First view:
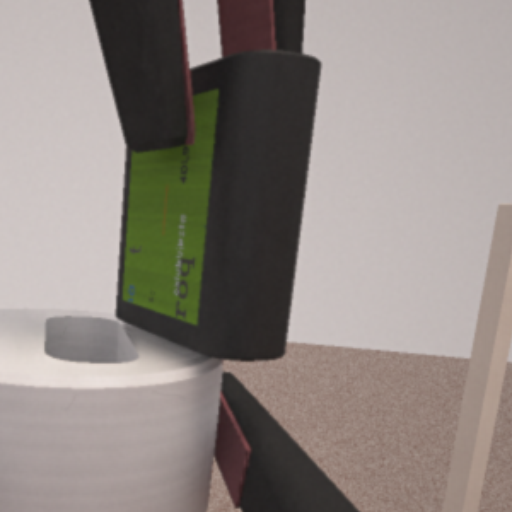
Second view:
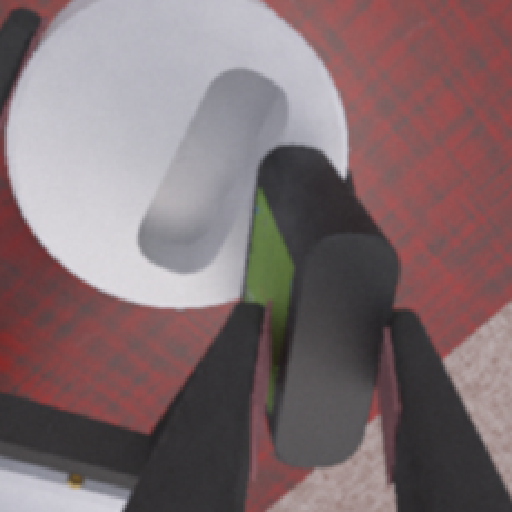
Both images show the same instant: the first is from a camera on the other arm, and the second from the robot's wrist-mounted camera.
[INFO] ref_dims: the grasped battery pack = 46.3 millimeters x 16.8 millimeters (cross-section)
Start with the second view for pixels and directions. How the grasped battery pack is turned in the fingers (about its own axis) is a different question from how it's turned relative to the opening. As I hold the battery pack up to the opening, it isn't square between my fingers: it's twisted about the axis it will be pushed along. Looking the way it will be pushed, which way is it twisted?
Clockwise

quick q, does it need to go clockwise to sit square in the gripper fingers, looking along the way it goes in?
no

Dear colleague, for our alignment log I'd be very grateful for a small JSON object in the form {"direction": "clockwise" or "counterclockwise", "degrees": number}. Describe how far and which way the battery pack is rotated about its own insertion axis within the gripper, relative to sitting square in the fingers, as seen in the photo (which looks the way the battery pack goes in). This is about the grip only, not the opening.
{"direction": "clockwise", "degrees": 7}

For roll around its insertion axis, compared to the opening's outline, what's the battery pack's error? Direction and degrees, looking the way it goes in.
Counterclockwise 20°

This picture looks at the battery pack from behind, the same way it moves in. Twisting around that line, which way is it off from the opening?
Counterclockwise.

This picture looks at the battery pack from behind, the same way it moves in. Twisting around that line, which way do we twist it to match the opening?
Clockwise.

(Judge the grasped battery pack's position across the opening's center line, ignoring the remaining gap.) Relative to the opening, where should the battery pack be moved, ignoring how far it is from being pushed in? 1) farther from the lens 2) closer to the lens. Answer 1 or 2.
2

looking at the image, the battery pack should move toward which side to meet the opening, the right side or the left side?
the left side

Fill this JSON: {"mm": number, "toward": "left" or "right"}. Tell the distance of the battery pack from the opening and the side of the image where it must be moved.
{"mm": 9.5, "toward": "left"}
